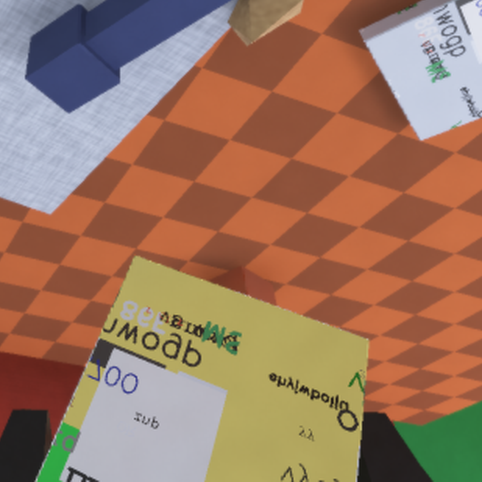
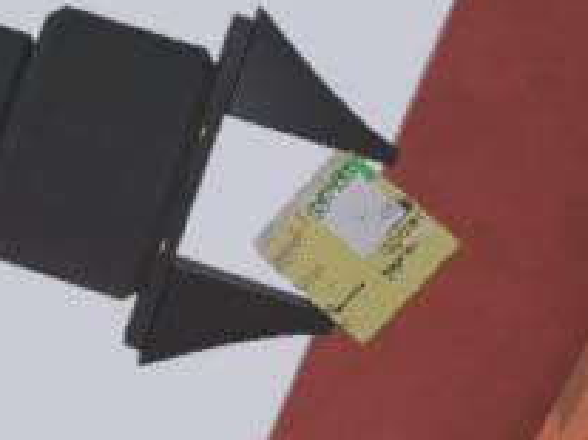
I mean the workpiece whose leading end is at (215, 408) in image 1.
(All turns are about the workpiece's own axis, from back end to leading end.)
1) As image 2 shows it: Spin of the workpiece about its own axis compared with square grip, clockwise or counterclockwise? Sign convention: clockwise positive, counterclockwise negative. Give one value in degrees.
23

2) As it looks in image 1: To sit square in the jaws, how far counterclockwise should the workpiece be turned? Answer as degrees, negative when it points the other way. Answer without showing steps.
23

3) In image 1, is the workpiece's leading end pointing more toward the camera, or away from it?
toward

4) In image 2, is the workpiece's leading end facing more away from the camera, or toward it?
toward

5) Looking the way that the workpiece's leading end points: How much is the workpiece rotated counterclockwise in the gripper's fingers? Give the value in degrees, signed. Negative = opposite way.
23

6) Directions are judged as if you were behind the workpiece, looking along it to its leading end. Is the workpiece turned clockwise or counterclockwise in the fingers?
counterclockwise
